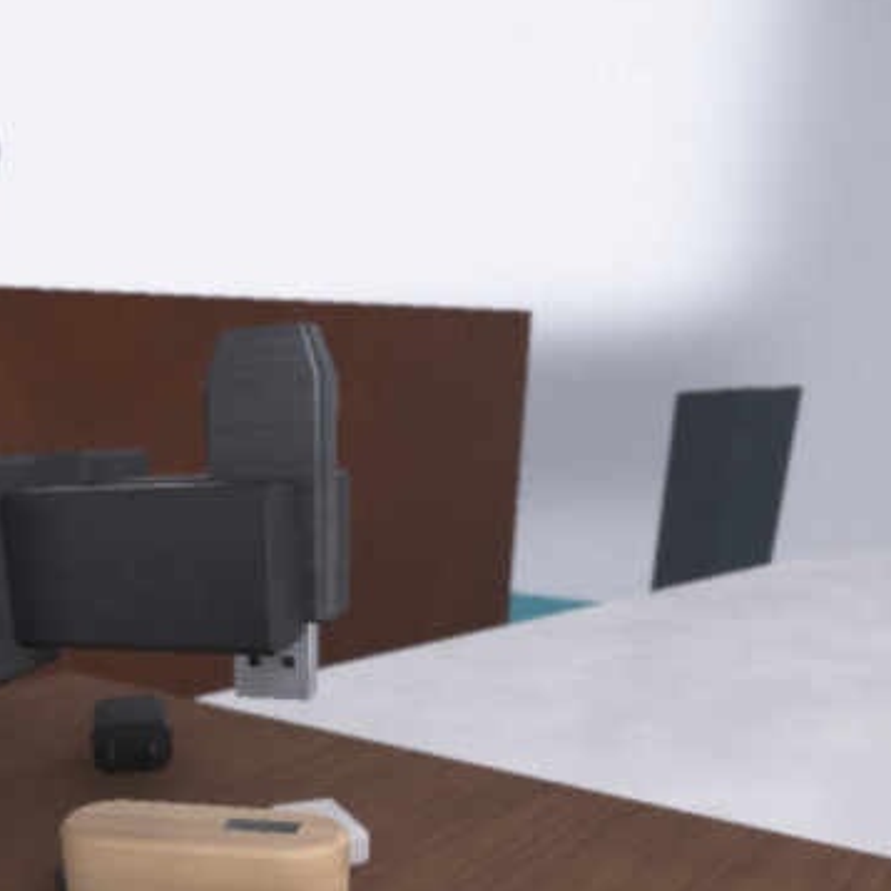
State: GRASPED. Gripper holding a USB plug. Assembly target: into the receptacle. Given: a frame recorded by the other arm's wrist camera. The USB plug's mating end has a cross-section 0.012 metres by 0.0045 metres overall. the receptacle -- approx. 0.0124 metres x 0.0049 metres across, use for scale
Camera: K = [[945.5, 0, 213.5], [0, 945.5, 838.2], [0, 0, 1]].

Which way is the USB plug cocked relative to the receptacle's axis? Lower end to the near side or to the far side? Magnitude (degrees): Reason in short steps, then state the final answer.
If it were straight, the USB plug would be seen about 75° from end-on
It's seen about 75° from end-on
Its back end leans 75 - 75 = 0°
Answer: 0 deg
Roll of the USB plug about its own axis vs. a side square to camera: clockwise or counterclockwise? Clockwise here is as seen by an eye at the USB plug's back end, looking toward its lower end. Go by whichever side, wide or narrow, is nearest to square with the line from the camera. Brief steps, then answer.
Across its lower end, its midline runs from (238, 693) to (313, 697)
Square to the camera, that would run from (237, 696) to (314, 694)
So it's rolled about 16° clockwise
Answer: clockwise
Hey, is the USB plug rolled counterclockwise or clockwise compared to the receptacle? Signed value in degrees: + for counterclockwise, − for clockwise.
-3
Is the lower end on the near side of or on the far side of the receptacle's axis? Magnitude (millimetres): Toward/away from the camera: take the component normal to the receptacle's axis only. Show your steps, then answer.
Lower end at (275, 695), receptacle at (261, 826)
Gap along the axis ≈ 22.1 mm
Pushed straight in, it lands at (278, 827)
Its miss has a component of 1.5 px to the near side
Scale that way ≈ 2.34 px/mm
Offset = 1.5 / 2.34 = 0.6 mm
Answer: 0.6 mm to the near side
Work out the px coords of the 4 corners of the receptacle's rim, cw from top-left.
(229, 818), (302, 822), (296, 834), (221, 829)
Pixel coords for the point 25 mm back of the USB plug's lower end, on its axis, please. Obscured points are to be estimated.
(272, 525)
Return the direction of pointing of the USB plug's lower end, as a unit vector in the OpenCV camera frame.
[0.04, 0.92, 0.40]
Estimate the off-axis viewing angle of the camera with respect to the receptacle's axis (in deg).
67
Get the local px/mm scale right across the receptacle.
6.1
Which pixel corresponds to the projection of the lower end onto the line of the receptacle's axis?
(258, 694)
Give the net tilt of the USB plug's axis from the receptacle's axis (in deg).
0
